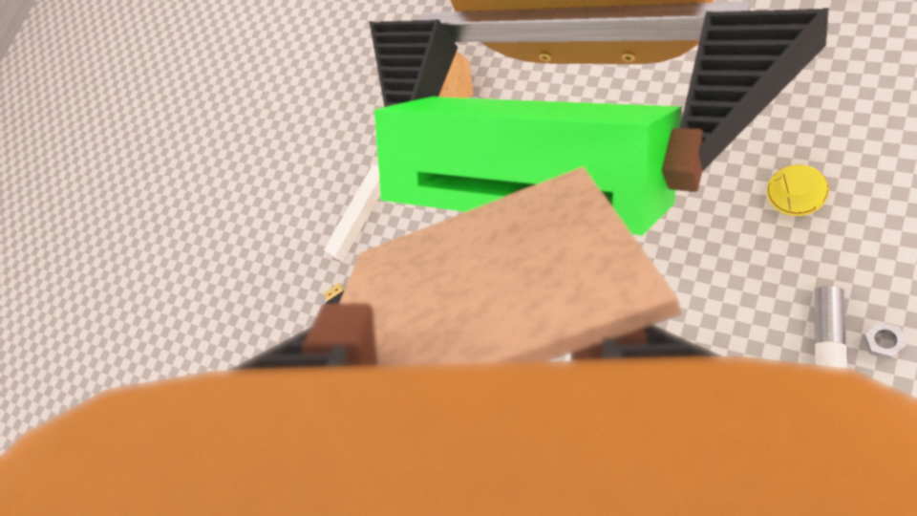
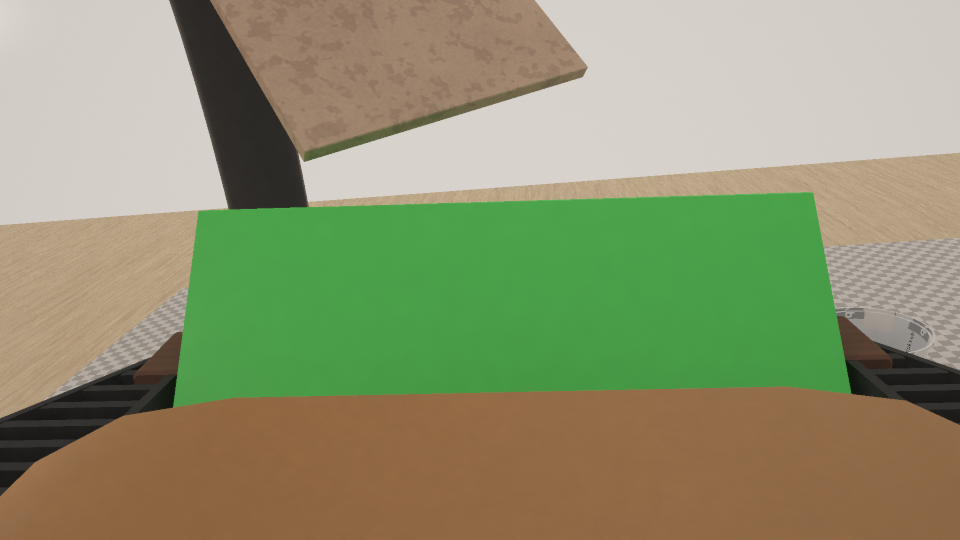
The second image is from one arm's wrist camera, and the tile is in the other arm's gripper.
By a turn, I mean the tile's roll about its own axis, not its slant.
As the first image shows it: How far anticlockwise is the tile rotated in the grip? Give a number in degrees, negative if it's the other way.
20
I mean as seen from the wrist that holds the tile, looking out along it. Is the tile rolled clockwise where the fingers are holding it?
no
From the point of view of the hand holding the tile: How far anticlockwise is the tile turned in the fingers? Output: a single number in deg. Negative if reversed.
20
